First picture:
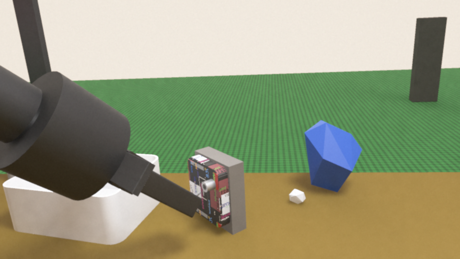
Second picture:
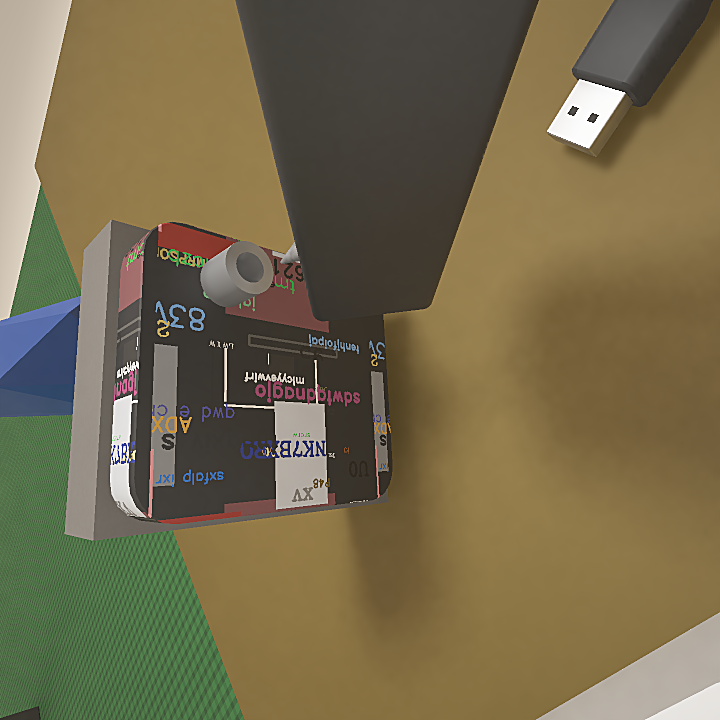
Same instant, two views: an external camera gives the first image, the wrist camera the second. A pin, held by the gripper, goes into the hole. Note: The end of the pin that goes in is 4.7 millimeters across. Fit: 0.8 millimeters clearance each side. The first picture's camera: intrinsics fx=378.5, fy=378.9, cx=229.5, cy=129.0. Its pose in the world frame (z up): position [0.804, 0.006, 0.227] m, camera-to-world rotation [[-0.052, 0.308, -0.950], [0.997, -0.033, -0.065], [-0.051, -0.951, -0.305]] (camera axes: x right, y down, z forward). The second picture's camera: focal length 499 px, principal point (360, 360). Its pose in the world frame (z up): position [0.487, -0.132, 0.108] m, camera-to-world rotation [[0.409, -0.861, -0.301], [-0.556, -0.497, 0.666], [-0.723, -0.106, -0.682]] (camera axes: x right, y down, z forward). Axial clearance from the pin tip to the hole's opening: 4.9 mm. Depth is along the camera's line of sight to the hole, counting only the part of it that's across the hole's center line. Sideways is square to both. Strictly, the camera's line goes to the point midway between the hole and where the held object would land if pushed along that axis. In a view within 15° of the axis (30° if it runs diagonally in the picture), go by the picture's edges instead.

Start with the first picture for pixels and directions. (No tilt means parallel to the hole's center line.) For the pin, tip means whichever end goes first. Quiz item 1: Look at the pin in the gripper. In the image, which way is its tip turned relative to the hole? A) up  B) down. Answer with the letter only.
A
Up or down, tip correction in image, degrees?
Down 7°
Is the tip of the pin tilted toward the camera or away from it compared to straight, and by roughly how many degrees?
Away from the camera, 3°
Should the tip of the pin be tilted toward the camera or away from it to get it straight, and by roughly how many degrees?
Toward the camera, 3°
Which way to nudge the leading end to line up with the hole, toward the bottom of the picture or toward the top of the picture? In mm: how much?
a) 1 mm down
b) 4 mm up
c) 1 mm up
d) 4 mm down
b
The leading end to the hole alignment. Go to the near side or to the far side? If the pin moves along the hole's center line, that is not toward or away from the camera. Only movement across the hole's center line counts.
Near side
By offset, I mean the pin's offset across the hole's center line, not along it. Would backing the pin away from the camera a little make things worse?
Yes
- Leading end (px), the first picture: (200, 192)
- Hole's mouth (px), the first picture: (204, 187)
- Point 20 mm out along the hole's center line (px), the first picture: (187, 193)
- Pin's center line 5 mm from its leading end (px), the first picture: (196, 194)
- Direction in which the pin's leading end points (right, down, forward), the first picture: [0.71, -0.32, 0.62]
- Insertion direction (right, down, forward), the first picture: [0.79, -0.22, 0.57]
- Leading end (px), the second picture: (281, 262)
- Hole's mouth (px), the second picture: (250, 267)
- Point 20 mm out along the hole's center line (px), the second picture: (314, 230)
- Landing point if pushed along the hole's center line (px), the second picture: (267, 270)
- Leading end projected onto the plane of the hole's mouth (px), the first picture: (204, 190)
